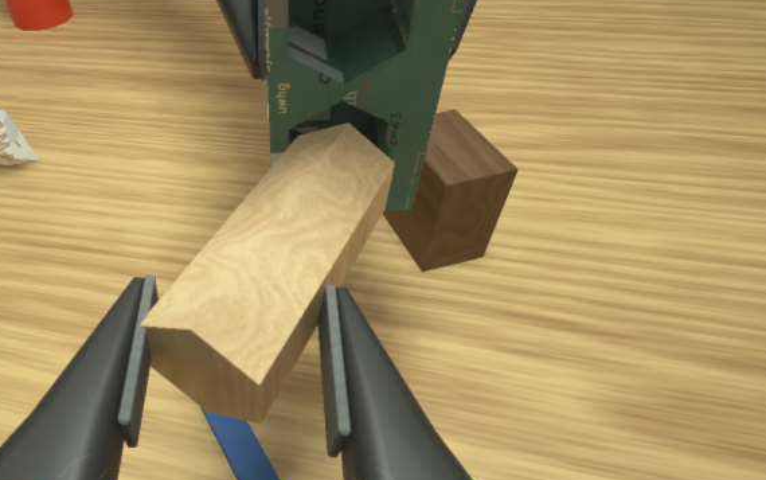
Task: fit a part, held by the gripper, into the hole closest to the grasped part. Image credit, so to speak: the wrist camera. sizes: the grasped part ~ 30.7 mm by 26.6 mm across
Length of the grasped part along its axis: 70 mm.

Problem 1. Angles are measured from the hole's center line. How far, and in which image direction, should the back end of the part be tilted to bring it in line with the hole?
27° to the right

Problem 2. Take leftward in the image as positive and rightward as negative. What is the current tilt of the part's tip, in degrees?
-27°

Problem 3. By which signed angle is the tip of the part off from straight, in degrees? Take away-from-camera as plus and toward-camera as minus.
+8°

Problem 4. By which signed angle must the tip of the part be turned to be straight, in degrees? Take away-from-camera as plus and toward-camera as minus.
-8°

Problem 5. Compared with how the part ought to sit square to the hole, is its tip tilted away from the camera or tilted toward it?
Away from the camera
